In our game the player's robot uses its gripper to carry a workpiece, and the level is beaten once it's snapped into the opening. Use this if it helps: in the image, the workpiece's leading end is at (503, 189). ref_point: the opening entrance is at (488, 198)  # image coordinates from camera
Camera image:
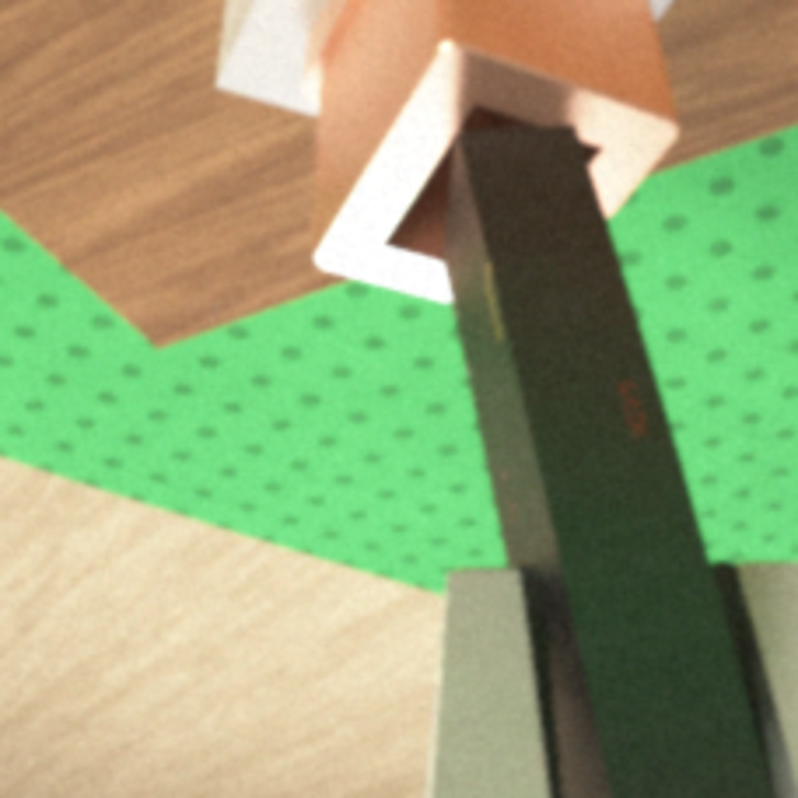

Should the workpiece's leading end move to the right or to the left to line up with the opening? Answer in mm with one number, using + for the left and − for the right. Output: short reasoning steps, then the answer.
Tip at (503, 189), opening at (488, 198)
Gap along the axis ≈ 1.3 mm
Pushed straight in, it lands at (503, 180)
Its miss has a component of 16.0 px to the right
Scale that way ≈ 9.43 px/mm
Offset = 16.0 / 9.43 = 1.7 mm
=> +1.7
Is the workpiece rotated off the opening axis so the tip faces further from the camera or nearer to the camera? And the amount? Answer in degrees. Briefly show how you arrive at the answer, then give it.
If it were straight, the workpiece would be seen about 47° from end-on
It's seen about 51° from end-on
Its back end leans 51 - 47 = 4° further from the camera, so its tip points nearer to the camera
=> Nearer, 4°
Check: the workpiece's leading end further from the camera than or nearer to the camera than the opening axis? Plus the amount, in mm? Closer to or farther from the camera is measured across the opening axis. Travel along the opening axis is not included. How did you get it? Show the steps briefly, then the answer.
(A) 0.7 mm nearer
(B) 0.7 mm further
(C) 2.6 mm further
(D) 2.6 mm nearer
Tip at (503, 189), opening at (488, 198)
Gap along the axis ≈ 1.3 mm
Pushed straight in, it lands at (503, 180)
Its miss has a component of 16.4 px nearer to the camera
Scale that way ≈ 6.43 px/mm
Offset = 16.4 / 6.43 = 2.6 mm
=> D
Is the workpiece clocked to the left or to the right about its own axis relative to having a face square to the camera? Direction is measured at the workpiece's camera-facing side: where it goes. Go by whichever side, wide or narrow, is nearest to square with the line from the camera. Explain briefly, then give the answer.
Across its tip, its midline runs from (455, 194) to (551, 185)
Square to the camera, that would run from (456, 202) to (551, 177)
So it's rolled about 16° to the right
=> Right
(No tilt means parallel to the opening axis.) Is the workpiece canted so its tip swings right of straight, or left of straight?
Left
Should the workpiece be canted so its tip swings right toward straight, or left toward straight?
Right
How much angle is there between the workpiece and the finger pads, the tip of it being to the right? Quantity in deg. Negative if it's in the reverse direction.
-7
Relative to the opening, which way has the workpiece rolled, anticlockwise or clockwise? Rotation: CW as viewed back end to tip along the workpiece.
Anticlockwise
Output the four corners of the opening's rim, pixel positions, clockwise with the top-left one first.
(474, 103), (605, 147), (500, 280), (379, 246)
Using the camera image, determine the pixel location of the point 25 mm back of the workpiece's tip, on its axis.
(557, 391)
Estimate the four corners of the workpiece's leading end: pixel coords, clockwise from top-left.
(462, 131), (564, 123), (540, 241), (448, 250)
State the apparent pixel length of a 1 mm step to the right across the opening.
9.4
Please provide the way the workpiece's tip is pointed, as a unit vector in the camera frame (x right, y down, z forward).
[-0.14, -0.83, 0.53]
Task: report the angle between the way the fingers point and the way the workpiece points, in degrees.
9°
